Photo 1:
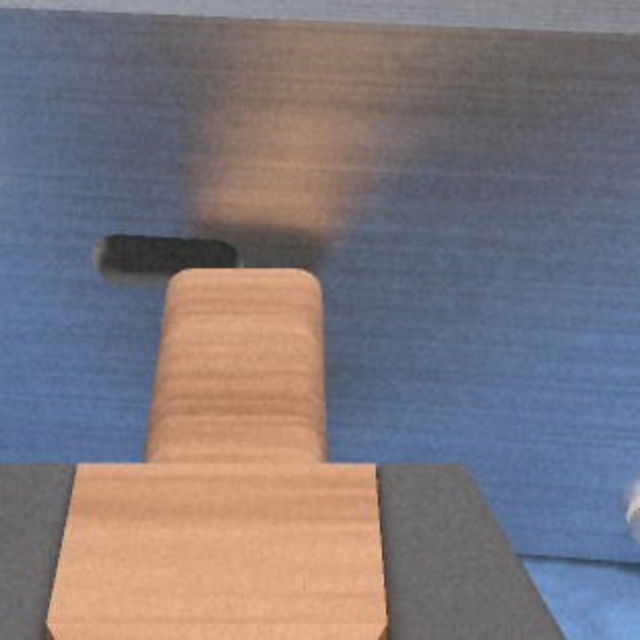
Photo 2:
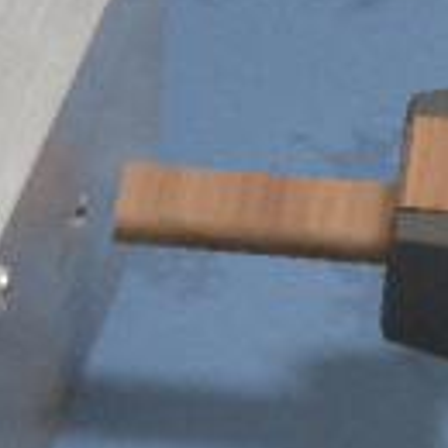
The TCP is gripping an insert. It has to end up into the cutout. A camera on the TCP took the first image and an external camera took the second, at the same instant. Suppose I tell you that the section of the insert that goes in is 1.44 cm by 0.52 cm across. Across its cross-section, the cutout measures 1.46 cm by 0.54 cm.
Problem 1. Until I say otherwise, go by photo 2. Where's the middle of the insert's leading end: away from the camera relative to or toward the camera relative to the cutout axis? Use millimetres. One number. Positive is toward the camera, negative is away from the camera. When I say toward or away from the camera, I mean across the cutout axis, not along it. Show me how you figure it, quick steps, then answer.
Photo 2: tip at (120, 202), cutout at (73, 231)
Photo 1: tip at (244, 293), cutout at (167, 262)
Let g be the gap along the axis, d the offset away from photo 2's camera, and s the offset downward in photo 2
s ≈ -4.6 mm
In photo 2 it looks 5.4 mm out along the axis: 0.98 g + 0.18 d = 5.4
In photo 1 it looks 7.6 mm across the axis (right is positive): 0.95 d - 0.31 s = 7.6
Solving: g = 4.3 mm, d = 6.5 mm
Answer: -6.5
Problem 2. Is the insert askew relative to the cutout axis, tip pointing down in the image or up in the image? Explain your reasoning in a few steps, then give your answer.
Tip at (120, 202)
30 mm back along its center line: (352, 221)
If it were straight, that would be at (348, 235)
The difference has a component of 14.7 px up in the image
At about 7.86 px/mm, that's 14.7 / 7.86 = 1.9 mm
Its back end leans asin(1.9 / 30) = 4° that way, so its tip points down in the image
Answer: Down
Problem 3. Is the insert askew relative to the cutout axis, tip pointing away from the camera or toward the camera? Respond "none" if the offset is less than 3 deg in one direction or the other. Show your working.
If it were straight, the insert would be seen about 80° from end-on
It's seen about 85° from end-on
Its back end leans 85 - 80 = 5° away from the camera, so its tip points toward the camera
Answer: Toward
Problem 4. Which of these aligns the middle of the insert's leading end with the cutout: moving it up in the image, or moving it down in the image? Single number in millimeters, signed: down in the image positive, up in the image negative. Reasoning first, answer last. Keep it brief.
Tip at (120, 202), cutout at (73, 231)
Gap along the axis ≈ 4.3 mm
Pushed straight in, it lands at (88, 197)
Its miss has a component of 35.6 px up in the image
Scale that way ≈ 7.74 px/mm
Offset = 35.6 / 7.74 = 4.6 mm
Answer: 4.6
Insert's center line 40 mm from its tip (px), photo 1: (226, 624)
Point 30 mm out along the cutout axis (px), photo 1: (95, 471)
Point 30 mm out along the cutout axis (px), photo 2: (302, 265)
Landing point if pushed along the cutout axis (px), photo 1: (250, 268)
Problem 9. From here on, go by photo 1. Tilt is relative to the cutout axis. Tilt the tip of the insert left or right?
Right
